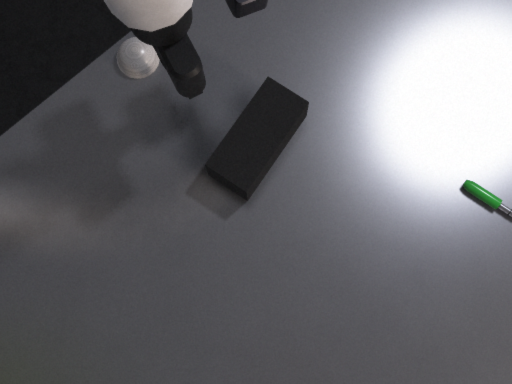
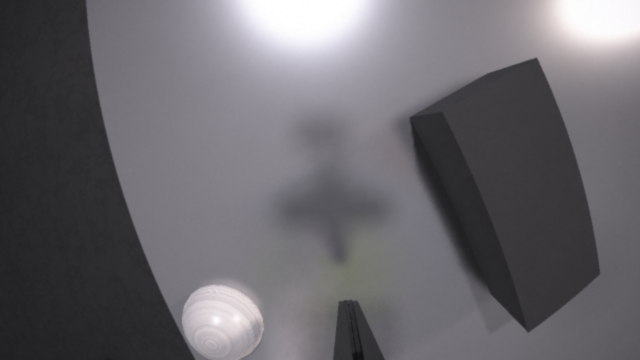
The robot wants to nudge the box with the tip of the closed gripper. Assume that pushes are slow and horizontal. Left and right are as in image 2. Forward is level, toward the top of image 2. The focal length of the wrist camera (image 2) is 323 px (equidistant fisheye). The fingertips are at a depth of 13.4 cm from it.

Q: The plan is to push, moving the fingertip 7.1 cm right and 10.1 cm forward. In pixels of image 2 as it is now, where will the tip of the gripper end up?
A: (509, 79)

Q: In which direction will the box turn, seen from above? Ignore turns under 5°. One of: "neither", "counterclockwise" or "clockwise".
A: clockwise
